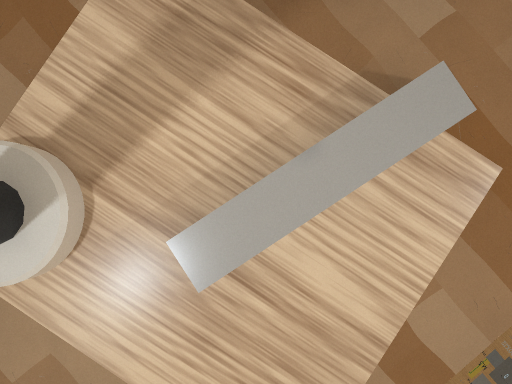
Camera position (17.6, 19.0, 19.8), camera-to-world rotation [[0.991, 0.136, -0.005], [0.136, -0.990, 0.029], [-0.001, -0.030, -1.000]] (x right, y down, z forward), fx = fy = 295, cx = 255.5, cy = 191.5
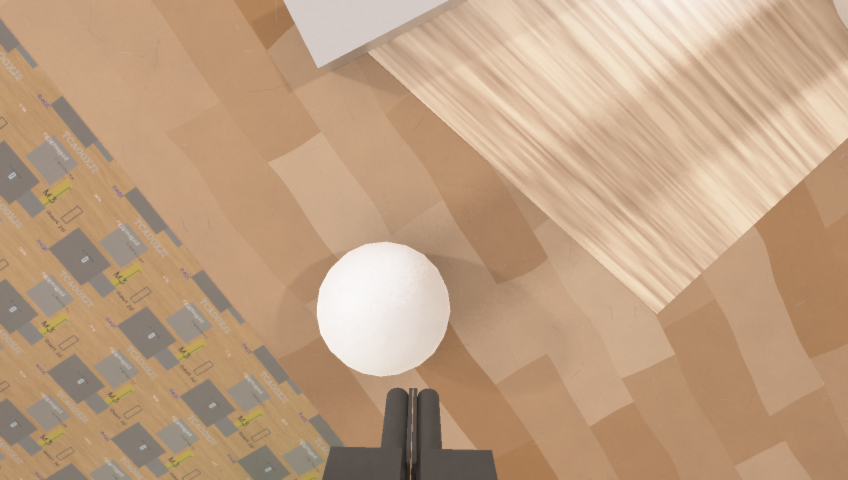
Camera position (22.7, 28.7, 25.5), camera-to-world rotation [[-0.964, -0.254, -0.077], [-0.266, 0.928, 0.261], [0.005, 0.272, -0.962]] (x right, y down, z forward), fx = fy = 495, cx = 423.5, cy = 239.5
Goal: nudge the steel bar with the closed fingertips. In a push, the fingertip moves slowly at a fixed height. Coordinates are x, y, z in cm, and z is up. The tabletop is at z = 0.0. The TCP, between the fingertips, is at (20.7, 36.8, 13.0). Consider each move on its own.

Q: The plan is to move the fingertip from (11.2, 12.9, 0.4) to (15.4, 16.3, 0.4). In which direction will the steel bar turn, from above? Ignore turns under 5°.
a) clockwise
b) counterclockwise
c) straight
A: c

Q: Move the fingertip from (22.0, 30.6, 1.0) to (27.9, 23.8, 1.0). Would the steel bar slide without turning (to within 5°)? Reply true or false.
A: false

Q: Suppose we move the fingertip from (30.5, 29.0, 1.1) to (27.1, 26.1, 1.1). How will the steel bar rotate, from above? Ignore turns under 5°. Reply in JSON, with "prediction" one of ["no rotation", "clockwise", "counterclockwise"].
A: {"prediction": "no rotation"}

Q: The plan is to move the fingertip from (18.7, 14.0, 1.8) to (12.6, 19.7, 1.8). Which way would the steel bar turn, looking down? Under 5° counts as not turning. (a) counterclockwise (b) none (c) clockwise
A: c

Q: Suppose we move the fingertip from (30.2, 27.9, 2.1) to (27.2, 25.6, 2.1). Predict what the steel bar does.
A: It slides along with almost no turn.
